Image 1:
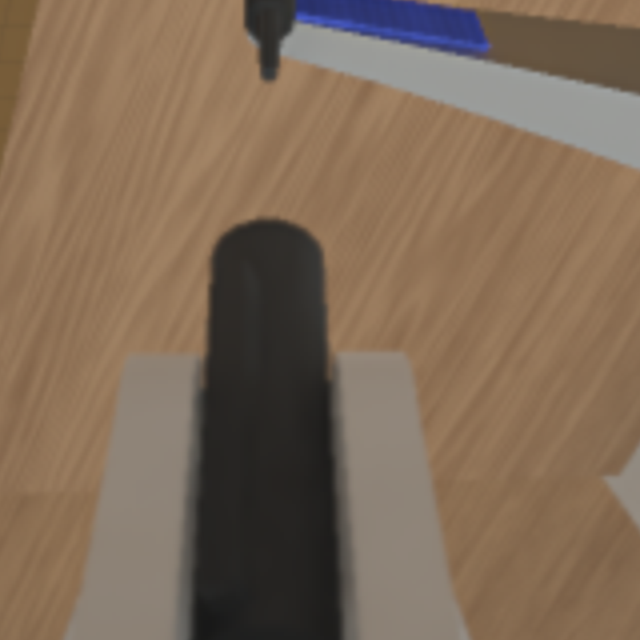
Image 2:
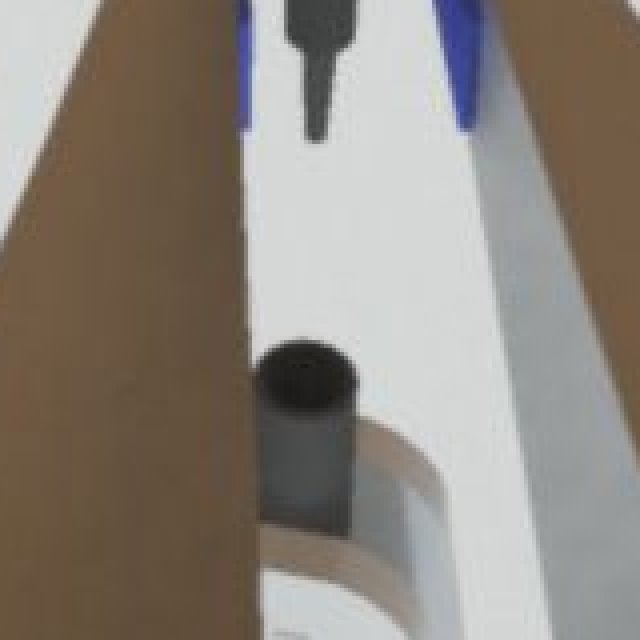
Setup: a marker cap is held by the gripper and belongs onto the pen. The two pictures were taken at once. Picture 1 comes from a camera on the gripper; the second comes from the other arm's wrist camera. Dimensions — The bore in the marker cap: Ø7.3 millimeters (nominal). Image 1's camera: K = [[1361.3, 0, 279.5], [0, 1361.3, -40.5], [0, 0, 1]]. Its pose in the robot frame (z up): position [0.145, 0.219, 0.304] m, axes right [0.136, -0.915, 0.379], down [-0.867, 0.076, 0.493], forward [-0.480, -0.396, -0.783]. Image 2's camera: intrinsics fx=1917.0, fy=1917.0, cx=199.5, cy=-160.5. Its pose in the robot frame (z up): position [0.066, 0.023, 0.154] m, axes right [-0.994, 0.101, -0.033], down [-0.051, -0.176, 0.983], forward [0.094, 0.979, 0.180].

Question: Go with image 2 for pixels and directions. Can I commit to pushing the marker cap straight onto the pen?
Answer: Yes. It's lined up and straight, so push it straight on.
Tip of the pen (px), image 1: (269, 74)
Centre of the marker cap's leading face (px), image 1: (267, 260)
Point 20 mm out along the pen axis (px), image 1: (268, 202)
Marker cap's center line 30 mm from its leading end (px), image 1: (266, 585)
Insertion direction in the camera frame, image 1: [-0.01, -0.48, 0.88]
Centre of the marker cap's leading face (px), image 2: (305, 377)
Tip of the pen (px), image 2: (315, 136)
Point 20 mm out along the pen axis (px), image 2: (308, 316)
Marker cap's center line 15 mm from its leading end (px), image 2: (301, 491)
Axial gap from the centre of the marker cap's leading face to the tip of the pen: 27.5 mm
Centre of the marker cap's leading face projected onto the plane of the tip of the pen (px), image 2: (315, 135)
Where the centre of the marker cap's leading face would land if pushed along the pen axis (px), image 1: (268, 74)
